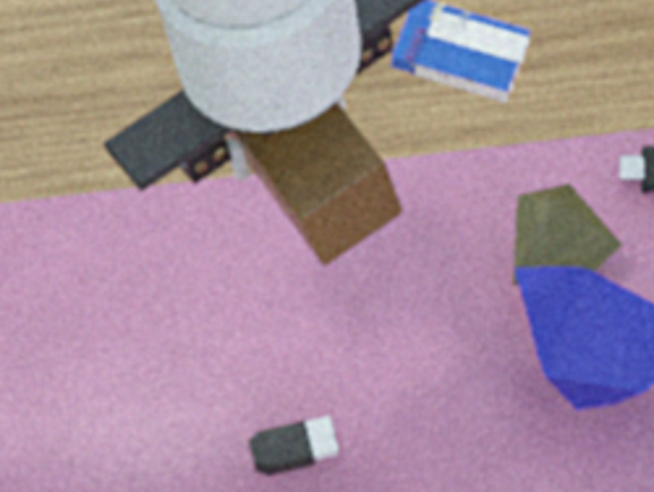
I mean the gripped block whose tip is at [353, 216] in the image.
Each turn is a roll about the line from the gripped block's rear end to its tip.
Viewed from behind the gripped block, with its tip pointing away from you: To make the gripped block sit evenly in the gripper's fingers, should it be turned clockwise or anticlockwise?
Anticlockwise
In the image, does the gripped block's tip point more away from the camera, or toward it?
Toward
